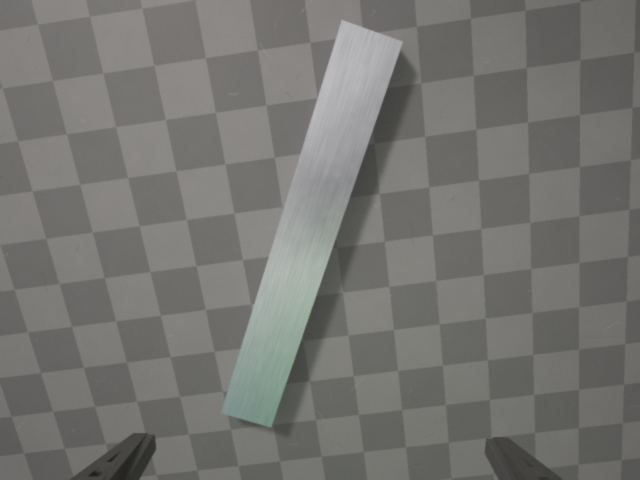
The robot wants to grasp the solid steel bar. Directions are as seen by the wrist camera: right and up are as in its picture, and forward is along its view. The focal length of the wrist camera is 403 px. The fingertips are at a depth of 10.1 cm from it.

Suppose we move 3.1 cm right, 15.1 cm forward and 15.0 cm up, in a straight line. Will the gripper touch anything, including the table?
Yes

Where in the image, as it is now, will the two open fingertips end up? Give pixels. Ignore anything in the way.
[304, 81] and [435, 82]

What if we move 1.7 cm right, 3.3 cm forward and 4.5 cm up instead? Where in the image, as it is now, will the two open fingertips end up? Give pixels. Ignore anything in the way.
[247, 256] and [494, 258]

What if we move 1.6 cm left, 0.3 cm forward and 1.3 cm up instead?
[98, 384] and [418, 387]

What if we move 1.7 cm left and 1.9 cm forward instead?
[124, 408] and [400, 412]

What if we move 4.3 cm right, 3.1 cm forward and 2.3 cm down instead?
[324, 462] and [575, 465]

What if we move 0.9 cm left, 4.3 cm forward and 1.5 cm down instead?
[178, 424] and [409, 426]

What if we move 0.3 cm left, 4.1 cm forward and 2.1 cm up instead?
[194, 322] and [428, 324]

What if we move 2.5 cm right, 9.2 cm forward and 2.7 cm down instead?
[287, 400] and [459, 402]
